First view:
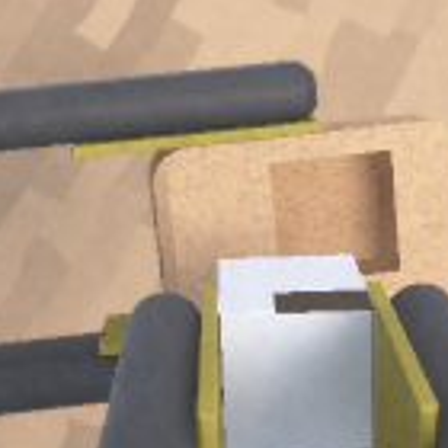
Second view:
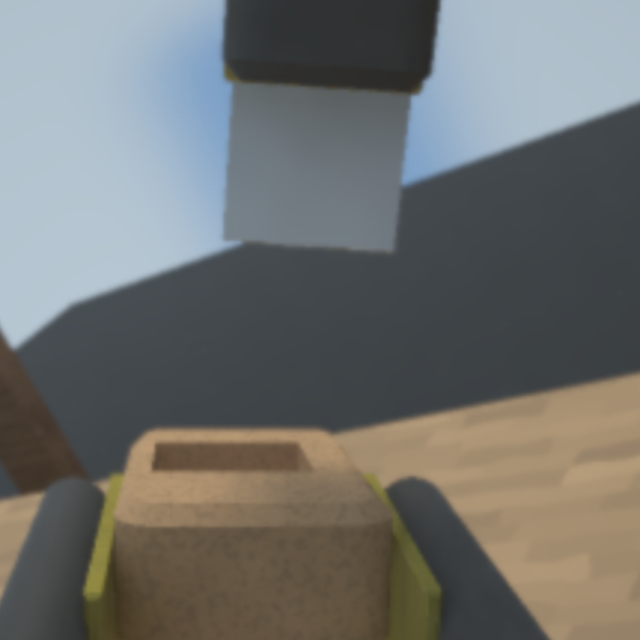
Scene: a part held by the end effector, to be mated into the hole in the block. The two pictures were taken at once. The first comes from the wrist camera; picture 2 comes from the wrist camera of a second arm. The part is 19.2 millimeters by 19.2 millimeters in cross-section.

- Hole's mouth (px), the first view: (335, 218)
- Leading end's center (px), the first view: (286, 319)
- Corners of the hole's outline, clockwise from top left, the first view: (268, 164), (391, 149), (400, 270), (280, 286)
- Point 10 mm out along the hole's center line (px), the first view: (349, 228)
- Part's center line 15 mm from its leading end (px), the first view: (293, 355)
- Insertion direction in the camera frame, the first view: [-0.18, -0.22, 0.96]
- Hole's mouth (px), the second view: (230, 456)
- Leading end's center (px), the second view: (304, 236)
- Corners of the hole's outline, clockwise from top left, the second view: (155, 442), (298, 442), (314, 471), (150, 472)
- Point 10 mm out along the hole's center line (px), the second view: (230, 384)
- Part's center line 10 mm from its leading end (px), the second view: (312, 150)
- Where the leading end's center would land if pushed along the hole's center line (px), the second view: (300, 478)
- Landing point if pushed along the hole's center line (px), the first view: (256, 276)
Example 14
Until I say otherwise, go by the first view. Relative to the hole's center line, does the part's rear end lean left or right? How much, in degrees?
7° left
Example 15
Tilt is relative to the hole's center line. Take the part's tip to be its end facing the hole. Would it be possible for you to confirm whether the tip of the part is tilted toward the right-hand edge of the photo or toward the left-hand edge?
It is tilted toward the right-hand edge.
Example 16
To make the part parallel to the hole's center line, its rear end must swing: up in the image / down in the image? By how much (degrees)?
4° up
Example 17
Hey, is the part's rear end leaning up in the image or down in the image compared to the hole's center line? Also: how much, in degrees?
4° down
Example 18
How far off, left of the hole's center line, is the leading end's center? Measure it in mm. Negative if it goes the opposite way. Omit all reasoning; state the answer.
13.9
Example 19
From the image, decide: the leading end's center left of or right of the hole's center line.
Left
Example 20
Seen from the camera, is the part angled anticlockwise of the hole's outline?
No
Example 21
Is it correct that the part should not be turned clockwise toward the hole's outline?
Yes
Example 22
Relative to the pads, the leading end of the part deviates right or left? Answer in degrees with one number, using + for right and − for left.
0
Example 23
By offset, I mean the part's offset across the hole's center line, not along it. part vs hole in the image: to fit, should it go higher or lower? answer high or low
high
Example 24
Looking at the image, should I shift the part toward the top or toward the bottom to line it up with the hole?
Shift it toward the top of the image.
